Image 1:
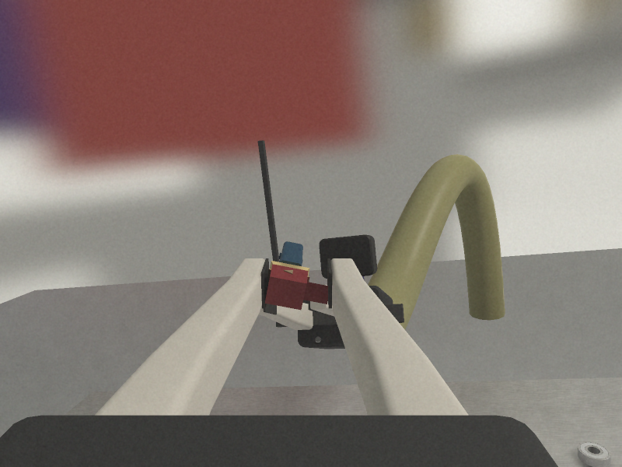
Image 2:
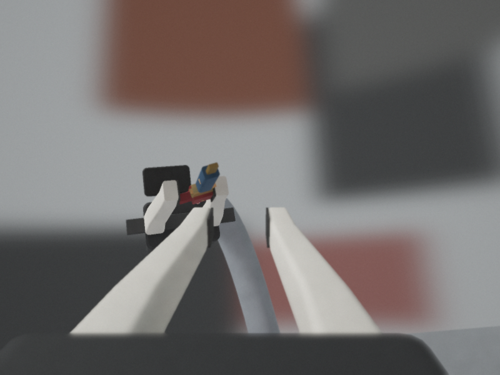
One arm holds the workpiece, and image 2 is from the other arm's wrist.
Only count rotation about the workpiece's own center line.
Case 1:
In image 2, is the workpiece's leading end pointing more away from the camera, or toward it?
toward
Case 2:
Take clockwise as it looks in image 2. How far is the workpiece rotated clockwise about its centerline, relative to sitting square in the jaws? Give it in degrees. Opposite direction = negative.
-11
